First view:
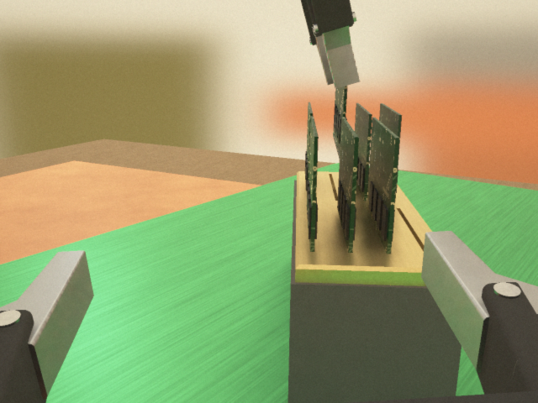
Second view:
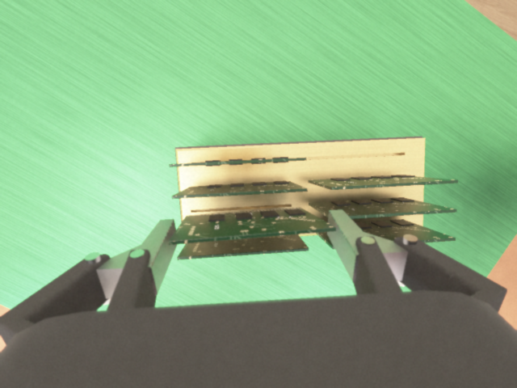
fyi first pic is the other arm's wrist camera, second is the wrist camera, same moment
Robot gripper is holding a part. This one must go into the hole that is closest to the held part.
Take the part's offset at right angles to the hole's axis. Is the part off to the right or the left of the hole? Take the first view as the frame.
It's off to the right.
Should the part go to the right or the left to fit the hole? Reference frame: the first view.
It should go to the left.
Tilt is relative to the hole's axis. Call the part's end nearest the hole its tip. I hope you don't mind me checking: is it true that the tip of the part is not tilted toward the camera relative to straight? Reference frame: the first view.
Yes
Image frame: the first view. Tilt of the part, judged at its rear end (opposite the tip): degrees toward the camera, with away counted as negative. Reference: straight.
4°
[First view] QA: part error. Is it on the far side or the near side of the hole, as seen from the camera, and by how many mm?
Near side, 1.6 mm
